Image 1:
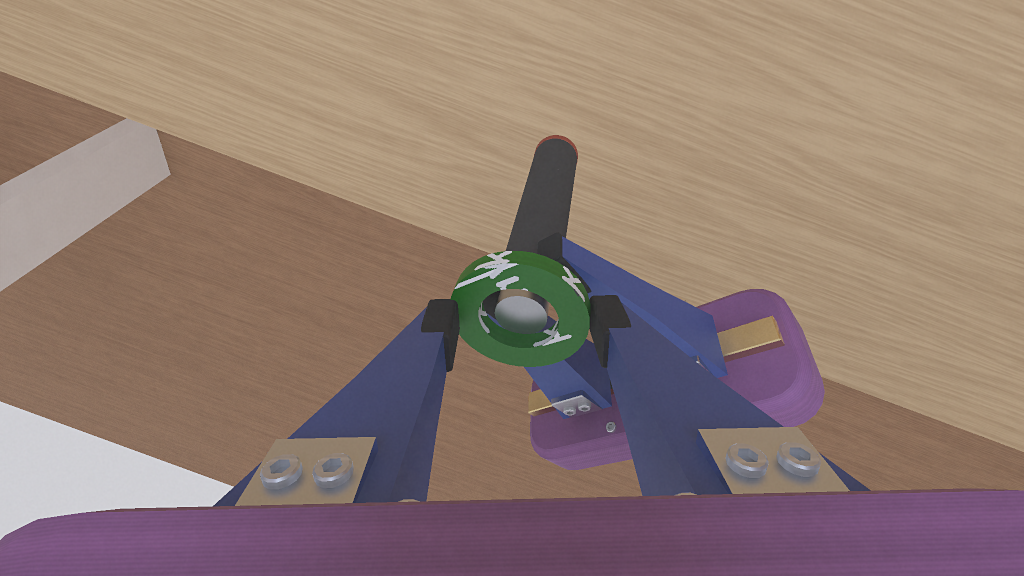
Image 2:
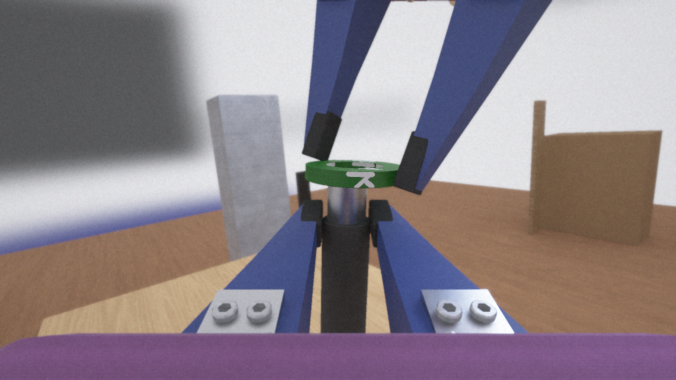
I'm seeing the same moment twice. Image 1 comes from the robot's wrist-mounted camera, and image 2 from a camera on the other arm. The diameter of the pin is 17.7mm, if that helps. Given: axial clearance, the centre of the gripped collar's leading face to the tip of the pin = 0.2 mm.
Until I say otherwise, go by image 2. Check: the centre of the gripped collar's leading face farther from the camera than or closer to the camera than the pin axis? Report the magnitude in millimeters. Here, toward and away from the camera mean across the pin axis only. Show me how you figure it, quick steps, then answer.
Image 2: leading end at [354, 179], pin at [347, 180]
Image 1: leading end at [521, 306], pin at [520, 316]
Let g be the gap along the axis, d the offset away from image 2's camera, and s the offset to the right in image 2
s ≈ 2.9 mm
In image 2 it looks 0.8 mm out along the axis: 0.99 g + 0.17 d = 0.8
In image 1 it looks -0.5 mm across the axis (right is positive): -0.69 d + 0.72 s = -0.5
Solving: g = 0.2 mm, d = 3.8 mm
So: 3.8 mm farther
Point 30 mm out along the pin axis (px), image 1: [504, 388]
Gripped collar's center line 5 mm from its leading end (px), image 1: [518, 316]
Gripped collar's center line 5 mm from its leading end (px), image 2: [354, 168]
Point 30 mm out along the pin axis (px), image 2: [349, 111]
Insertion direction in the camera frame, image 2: [-0.02, 0.98, 0.20]
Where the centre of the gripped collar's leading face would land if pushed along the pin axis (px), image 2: [354, 179]
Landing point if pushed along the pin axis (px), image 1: [521, 305]
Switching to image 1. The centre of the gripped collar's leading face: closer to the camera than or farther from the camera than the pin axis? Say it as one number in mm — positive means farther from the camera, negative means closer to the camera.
-4.8
